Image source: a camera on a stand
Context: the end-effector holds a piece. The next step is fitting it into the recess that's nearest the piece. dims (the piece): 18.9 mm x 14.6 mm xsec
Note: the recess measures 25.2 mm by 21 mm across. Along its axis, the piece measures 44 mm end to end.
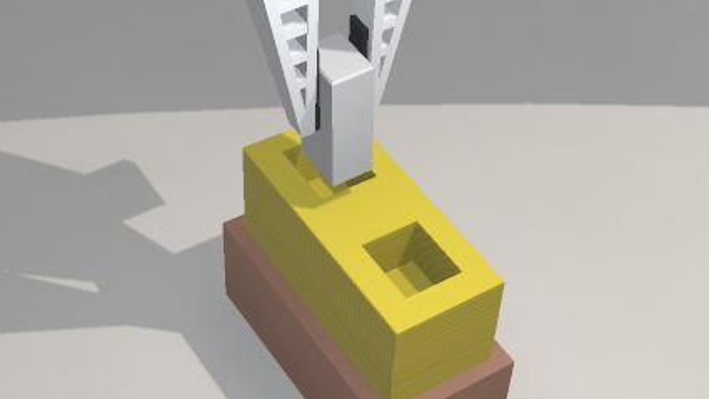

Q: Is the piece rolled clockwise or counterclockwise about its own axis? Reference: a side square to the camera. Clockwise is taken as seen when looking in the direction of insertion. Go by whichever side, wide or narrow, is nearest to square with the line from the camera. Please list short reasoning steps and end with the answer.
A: Across its lower end, its midline runs from (318, 169) to (354, 153)
Square to the camera, that would run from (315, 161) to (357, 161)
So it's rolled about 32° counterclockwise
So: Counterclockwise
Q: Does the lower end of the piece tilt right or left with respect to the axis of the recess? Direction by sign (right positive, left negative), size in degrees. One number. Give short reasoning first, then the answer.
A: Lower end at (336, 161)
30 mm back along its center line: (336, 91)
If it were straight, that would be at (339, 89)
The difference has a component of 3.0 px left
At about 3.35 px/mm, that's 3.0 / 3.35 = 0.9 mm
Its tail end leans asin(0.9 / 30) = 2° that way, so its lower end points right
So: +2
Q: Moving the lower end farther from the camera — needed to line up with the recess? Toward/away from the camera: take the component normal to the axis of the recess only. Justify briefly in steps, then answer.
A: Lower end at (336, 161), recess at (329, 163)
Gap along the axis ≈ 11.3 mm
Pushed straight in, it lands at (335, 186)
Its miss has a component of 22.1 px closer to the camera
Scale that way ≈ 2.15 px/mm
Offset = 22.1 / 2.15 = 10.3 mm
So: Yes
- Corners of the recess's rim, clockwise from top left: (281, 151), (336, 130), (377, 176), (321, 199)
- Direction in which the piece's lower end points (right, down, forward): [-0.10, 0.65, 0.75]
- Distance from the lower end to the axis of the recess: 10.5 mm
